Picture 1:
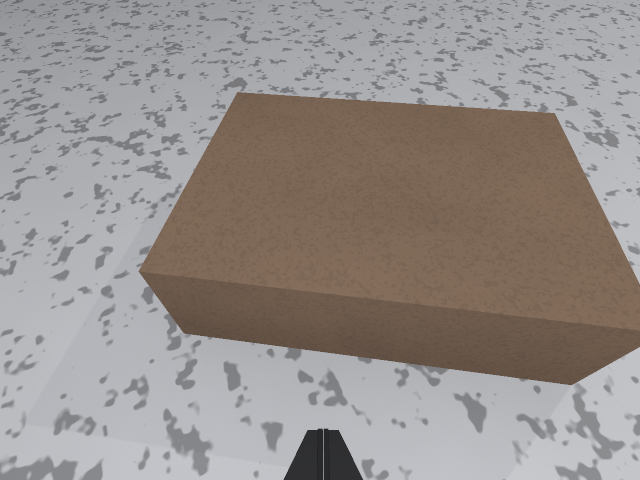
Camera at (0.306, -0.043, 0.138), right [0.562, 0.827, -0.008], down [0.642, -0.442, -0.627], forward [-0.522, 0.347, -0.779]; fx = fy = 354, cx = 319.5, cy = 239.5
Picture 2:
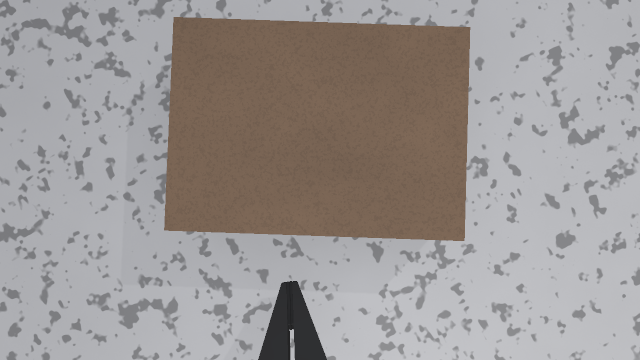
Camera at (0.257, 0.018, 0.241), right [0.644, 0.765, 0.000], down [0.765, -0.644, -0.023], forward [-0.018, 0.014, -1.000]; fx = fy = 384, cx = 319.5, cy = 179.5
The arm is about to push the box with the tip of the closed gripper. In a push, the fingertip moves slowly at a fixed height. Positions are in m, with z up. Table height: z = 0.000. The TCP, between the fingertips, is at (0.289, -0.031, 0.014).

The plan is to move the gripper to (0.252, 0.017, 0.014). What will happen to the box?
It slides along with almost no turn.
